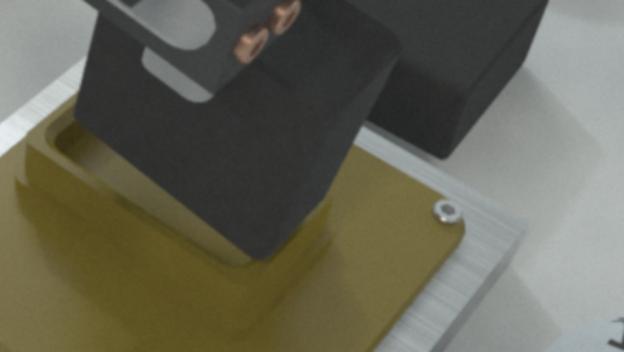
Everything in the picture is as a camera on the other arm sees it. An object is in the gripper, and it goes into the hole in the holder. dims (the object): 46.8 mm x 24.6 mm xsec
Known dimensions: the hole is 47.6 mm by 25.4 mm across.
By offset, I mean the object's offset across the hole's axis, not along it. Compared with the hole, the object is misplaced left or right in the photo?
Right

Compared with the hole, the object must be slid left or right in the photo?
Left

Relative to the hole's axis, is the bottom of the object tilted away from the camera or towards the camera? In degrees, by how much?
Away, 3.4°

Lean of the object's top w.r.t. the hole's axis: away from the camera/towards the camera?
Towards

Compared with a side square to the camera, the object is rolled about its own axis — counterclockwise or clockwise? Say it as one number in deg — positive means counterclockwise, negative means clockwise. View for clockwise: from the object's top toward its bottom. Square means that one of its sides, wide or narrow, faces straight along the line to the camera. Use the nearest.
-20.7

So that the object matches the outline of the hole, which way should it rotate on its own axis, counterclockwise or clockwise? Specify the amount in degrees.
0.0°

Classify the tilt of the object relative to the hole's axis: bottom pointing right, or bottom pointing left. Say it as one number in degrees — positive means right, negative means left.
-7.2

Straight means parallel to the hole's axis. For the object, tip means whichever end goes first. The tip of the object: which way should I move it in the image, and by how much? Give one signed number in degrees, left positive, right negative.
-7.2°

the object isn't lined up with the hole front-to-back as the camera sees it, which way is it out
forward, toward the camera

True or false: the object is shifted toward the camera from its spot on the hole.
True

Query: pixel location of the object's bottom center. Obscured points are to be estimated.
[196, 154]

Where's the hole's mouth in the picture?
[177, 162]

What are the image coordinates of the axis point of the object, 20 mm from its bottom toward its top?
[221, 88]

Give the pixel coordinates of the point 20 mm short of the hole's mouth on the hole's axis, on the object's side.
[187, 93]

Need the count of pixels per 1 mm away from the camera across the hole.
3.7

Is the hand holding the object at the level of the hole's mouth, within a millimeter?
No

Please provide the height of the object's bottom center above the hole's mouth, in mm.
8.6 mm

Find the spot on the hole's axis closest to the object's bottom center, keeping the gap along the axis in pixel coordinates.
[181, 133]

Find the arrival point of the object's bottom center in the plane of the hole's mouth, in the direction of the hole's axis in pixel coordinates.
[192, 182]
